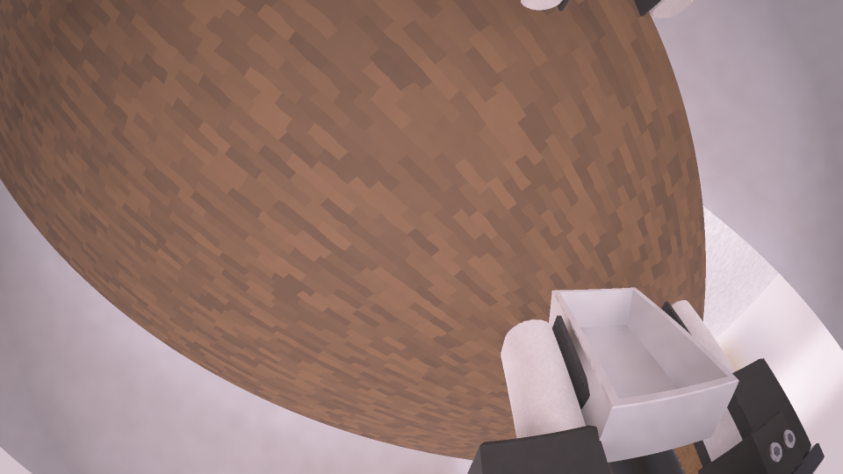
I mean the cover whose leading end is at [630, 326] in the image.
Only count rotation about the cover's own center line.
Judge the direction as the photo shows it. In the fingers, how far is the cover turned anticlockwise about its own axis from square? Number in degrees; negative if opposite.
-11
